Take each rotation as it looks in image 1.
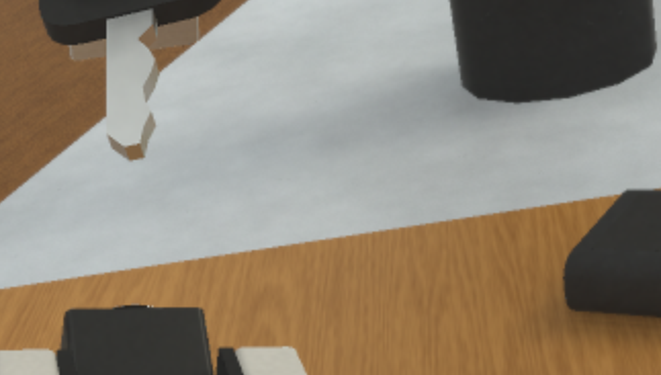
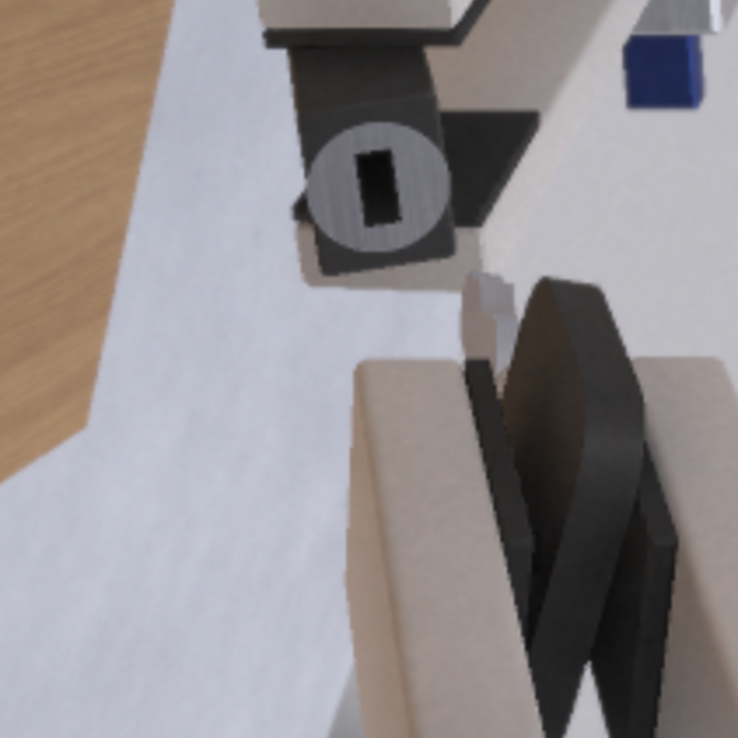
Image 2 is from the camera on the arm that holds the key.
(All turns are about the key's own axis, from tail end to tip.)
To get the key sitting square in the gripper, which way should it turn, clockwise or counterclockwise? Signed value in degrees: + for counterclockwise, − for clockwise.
-10
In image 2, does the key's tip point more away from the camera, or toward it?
Away
